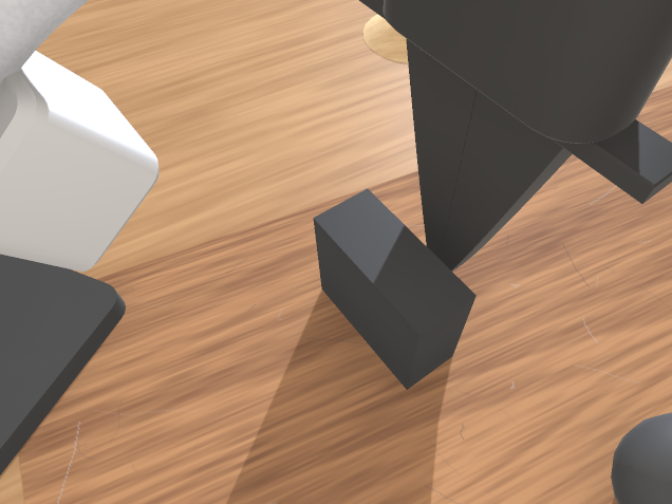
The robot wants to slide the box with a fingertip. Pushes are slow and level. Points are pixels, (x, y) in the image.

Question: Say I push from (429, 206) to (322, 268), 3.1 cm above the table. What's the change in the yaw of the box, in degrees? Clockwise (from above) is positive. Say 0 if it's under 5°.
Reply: -50
